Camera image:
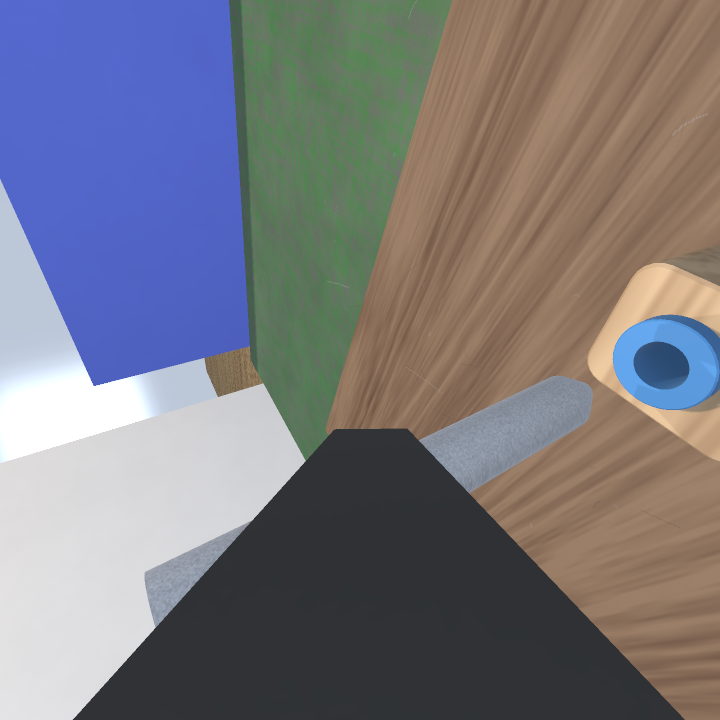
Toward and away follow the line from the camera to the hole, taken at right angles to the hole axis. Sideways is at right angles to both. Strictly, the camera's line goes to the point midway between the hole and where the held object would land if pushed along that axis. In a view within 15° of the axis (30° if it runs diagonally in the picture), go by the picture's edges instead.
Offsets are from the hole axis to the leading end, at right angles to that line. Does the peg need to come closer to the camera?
No.
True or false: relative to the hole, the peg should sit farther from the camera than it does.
True
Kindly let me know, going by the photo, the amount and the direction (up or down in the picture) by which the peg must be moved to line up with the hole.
Down, 2.6 mm
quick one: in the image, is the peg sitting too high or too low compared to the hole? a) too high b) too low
a
